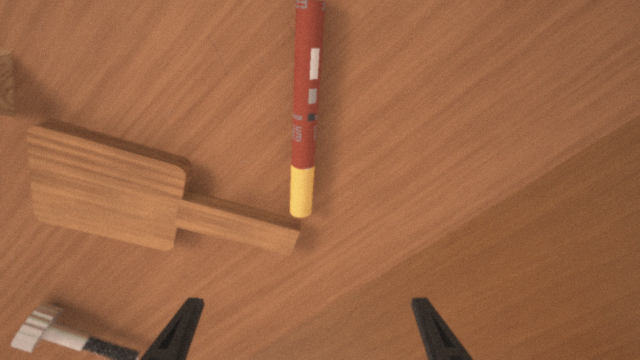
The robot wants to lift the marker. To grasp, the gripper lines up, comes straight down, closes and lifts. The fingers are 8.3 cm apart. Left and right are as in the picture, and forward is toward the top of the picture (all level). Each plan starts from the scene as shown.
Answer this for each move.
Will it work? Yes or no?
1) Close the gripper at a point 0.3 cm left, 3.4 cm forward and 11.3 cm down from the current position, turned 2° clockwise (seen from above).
Yes
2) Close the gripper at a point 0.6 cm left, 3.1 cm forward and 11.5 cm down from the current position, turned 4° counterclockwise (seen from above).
Yes
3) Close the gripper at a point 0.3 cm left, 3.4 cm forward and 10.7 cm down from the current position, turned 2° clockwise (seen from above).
No
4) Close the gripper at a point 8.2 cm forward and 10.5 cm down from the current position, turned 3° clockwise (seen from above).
No
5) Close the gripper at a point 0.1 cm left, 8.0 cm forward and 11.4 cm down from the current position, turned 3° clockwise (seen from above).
Yes
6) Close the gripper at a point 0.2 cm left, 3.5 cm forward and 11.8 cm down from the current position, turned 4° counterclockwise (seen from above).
Yes
